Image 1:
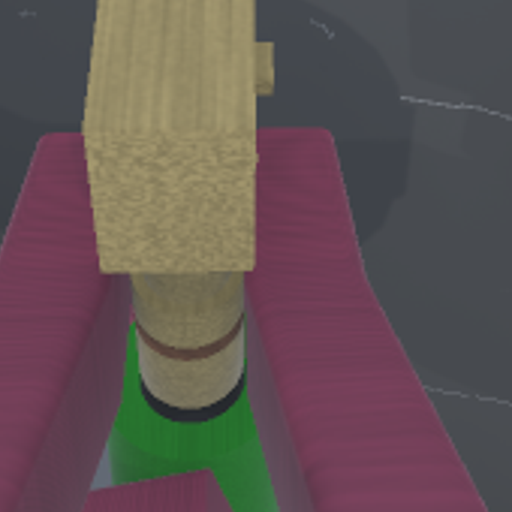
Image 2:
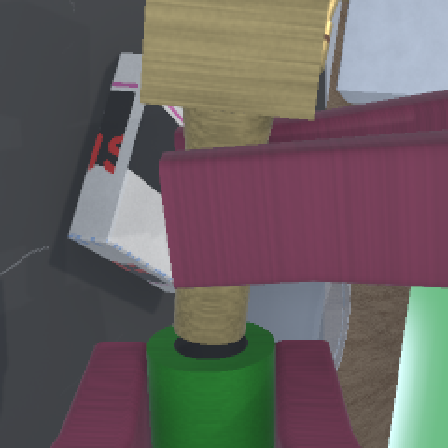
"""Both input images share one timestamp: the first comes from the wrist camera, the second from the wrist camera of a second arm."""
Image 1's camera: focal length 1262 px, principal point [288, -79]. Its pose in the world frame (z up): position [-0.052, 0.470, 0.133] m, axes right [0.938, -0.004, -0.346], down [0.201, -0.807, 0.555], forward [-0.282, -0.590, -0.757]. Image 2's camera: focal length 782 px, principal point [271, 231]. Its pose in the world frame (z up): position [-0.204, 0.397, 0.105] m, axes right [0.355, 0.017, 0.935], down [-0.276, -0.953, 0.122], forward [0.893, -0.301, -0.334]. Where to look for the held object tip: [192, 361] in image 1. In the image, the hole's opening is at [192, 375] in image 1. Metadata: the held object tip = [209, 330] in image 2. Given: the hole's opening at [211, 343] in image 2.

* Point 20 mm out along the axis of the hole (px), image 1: [186, 263]
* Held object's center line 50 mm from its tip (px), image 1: [178, 74]
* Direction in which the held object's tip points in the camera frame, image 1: [-0.03, 0.75, 0.66]
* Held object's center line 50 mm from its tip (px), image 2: [235, 26]
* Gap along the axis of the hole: 0.0024 m
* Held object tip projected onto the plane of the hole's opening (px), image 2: [209, 343]
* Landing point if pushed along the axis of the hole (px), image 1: [192, 373]

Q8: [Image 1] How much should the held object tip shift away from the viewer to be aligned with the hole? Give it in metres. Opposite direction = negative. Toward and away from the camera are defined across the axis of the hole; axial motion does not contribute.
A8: -0.0003

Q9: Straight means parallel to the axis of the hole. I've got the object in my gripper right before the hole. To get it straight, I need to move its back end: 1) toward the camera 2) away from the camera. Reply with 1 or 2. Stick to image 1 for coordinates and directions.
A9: 2
